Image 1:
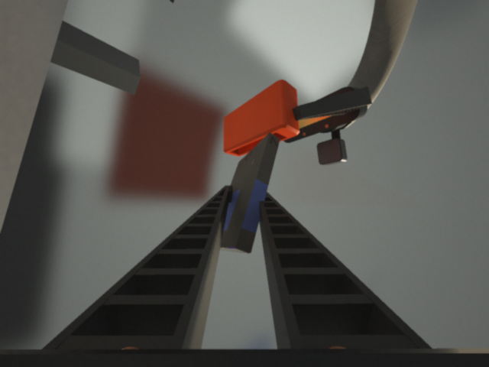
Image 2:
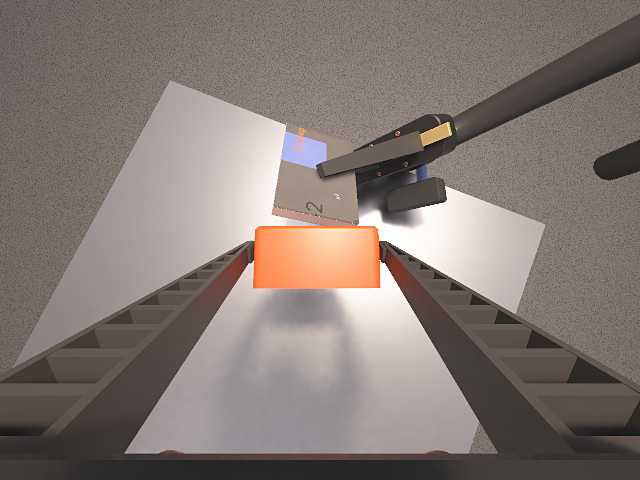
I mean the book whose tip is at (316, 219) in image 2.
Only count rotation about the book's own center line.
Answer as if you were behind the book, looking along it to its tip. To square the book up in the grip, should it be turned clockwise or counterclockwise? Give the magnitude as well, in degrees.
Counterclockwise, 27°
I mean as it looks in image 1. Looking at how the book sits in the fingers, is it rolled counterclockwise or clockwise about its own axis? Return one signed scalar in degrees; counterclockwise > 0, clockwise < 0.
-27
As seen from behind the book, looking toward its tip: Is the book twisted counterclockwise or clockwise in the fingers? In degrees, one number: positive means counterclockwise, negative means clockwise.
-27
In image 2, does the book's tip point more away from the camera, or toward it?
Toward
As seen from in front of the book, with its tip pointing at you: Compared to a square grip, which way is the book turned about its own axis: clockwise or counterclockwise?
Counterclockwise
